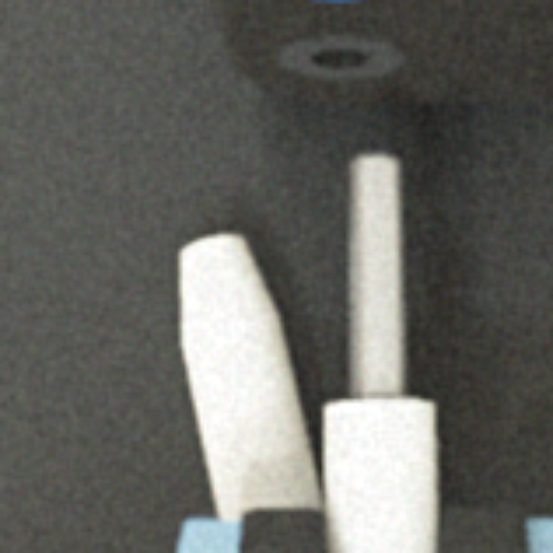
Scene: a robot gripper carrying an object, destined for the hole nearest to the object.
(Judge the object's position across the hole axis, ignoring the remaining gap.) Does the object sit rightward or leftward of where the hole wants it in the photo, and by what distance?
Rightward, 2.7 mm
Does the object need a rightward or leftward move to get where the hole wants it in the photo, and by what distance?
Leftward, 2.7 mm
